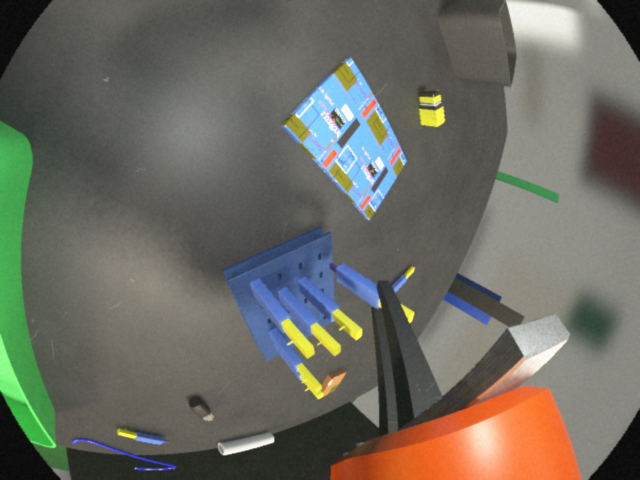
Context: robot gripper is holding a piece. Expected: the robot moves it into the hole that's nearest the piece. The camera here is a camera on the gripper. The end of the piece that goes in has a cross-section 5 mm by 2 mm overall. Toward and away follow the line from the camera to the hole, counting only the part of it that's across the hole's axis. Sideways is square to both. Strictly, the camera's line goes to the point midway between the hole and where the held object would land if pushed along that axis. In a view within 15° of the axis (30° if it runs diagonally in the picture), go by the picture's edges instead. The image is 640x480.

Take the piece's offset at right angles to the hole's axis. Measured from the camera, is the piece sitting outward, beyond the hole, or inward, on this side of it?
Outward
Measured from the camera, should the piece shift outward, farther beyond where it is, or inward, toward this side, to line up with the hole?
Inward
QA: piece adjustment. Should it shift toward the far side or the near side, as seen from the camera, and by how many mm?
Near side, 5.2 mm
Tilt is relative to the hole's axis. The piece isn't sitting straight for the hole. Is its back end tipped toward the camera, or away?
Toward
